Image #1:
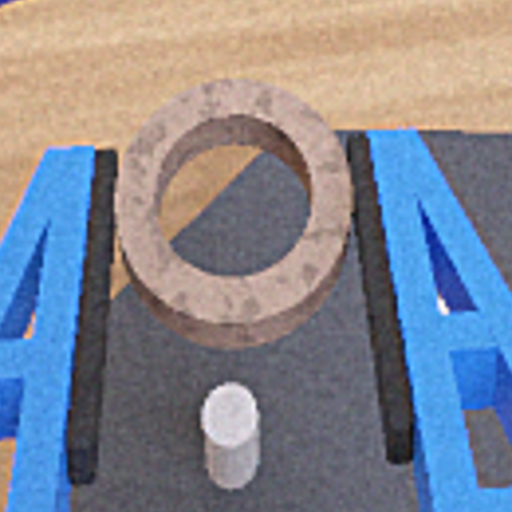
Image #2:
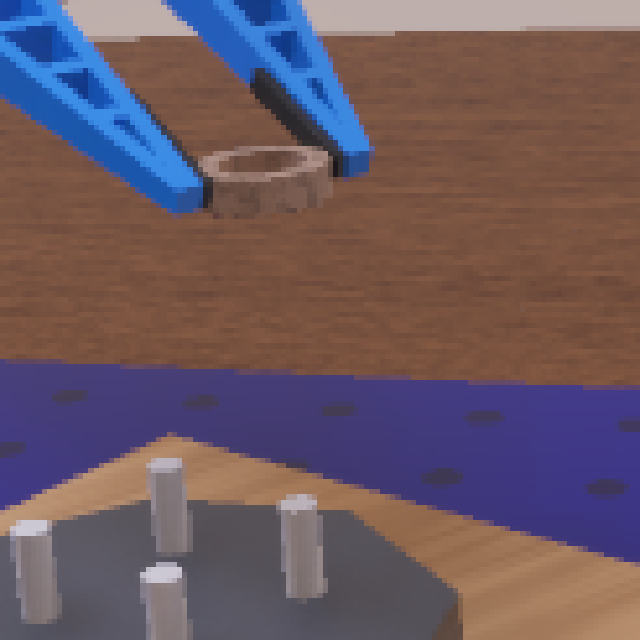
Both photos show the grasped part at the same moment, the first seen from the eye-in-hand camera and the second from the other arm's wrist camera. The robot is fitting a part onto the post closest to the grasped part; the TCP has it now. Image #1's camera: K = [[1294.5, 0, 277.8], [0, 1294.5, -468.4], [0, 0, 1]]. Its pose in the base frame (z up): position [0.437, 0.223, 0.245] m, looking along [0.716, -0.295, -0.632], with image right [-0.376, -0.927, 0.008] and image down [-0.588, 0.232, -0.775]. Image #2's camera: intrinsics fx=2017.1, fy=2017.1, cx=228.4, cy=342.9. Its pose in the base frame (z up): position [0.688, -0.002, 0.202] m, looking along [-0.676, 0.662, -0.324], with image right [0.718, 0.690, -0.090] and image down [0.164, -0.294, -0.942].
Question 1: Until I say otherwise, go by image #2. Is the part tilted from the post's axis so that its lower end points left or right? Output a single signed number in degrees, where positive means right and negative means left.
0
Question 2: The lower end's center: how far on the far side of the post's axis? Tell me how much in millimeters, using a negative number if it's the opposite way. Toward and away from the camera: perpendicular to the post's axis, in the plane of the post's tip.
-0.5
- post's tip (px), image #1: (230,414)
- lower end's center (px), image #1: (234,221)
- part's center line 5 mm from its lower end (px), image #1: (233,195)
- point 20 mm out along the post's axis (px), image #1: (226,348)
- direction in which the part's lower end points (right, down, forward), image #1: [-0.01, 0.78, 0.63]
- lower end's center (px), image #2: (264,198)
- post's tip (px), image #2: (298,503)
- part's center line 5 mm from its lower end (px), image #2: (261,166)
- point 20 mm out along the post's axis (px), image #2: (287,384)
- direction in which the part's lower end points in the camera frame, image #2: [0.09, 0.94, 0.32]
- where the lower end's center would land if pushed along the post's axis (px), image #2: (291,505)
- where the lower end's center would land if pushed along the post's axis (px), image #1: (240,414)
